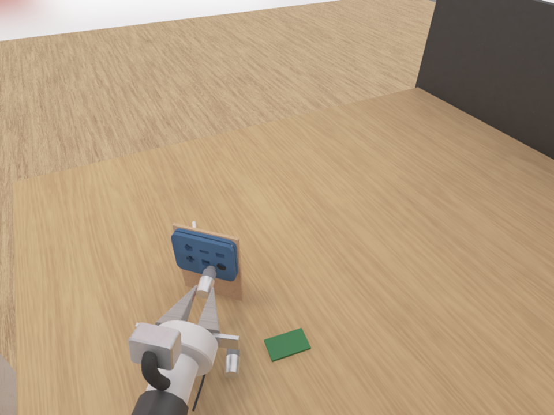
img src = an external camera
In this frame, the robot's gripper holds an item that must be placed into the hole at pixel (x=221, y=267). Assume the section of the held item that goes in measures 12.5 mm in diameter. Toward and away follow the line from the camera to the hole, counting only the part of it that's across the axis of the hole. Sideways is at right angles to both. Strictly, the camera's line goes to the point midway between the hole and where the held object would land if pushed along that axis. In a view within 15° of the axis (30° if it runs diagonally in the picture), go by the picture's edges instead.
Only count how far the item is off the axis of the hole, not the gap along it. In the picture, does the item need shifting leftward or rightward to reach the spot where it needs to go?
It needs shifting rightward.

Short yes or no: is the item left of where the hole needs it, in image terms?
Yes

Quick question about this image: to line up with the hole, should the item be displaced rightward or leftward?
It should be displaced rightward.

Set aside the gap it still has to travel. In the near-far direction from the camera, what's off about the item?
It's too far from the camera.

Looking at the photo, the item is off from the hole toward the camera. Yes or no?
No

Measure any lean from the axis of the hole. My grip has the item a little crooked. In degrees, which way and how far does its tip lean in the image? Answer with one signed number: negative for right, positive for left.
8°

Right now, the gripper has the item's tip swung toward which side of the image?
Left
